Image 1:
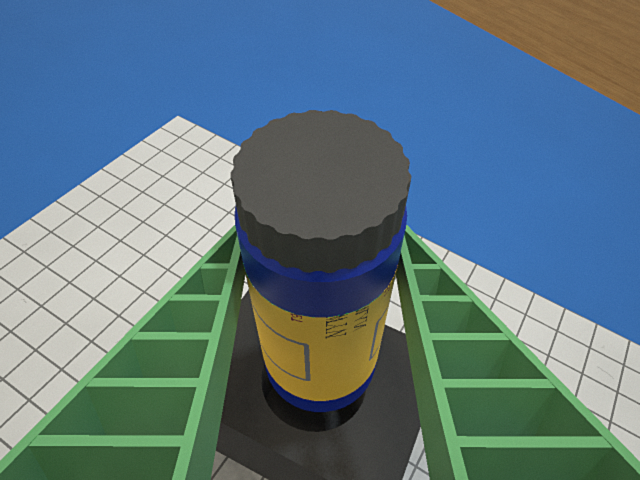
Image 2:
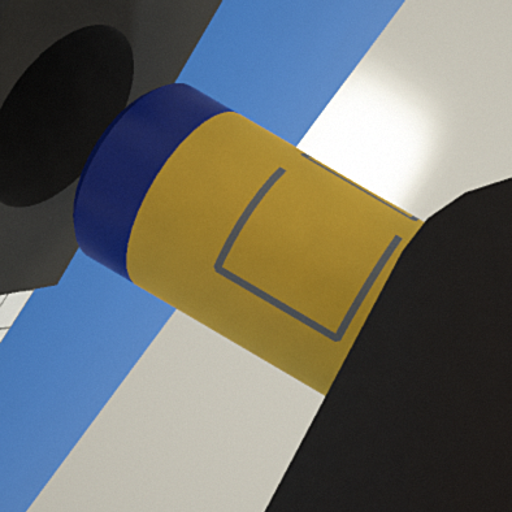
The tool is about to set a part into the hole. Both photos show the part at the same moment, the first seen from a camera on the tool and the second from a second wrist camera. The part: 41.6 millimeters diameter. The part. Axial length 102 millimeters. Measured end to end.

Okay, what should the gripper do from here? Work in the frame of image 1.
Swing the part's tail end 4° right and 4° away from the camera, pivoting on its leading end. Shift the part 1.0 mm left. Then guide it straight in.
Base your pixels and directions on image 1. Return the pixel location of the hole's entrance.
[314, 378]
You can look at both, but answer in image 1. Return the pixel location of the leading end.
[320, 359]
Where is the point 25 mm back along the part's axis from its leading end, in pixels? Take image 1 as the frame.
[320, 328]
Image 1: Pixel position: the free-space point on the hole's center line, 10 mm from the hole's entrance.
[316, 367]
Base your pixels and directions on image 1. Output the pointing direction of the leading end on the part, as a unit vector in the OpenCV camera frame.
[0.00, 0.60, 0.80]
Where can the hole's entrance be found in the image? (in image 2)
[67, 120]
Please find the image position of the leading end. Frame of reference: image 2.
[137, 169]
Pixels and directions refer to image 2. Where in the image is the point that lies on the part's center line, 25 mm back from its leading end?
[240, 229]
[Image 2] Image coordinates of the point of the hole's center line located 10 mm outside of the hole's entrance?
[109, 147]
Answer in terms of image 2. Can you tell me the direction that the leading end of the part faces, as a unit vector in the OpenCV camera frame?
[-0.86, -0.51, 0.01]
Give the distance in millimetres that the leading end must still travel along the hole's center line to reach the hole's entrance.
17.1 mm
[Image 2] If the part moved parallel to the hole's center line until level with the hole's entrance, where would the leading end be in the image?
[66, 124]
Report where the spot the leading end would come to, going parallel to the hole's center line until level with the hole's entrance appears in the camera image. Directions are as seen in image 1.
[316, 378]
